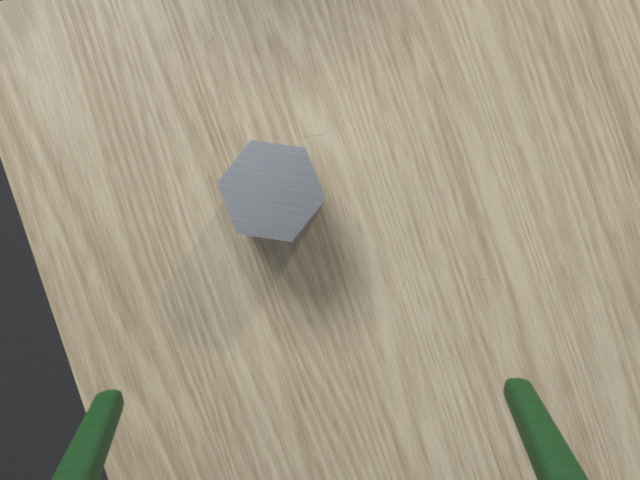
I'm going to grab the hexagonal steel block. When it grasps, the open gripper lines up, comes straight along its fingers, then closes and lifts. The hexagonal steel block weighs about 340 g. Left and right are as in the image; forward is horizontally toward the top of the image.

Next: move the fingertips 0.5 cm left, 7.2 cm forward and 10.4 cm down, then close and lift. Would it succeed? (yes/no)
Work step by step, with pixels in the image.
Open fingertips: (185, 165) and (415, 160)
Their height above the table: 1.0 cm
Way in: clear.
The fingers overlap it by 3.5 cm from their tips.
Width at the pads: 4.0 cm
Once gripped, the pads press on it about 10° from head-on.
Weight: about 340 g
Center of mass: (274, 194)
The pads can hold that.
Answer: yes

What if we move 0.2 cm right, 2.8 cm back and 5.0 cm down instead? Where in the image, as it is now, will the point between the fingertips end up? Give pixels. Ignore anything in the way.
(318, 437)

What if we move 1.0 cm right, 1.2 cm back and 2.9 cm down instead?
(346, 407)

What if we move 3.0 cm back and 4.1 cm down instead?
(313, 454)

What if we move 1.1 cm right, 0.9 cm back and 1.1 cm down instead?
(353, 414)
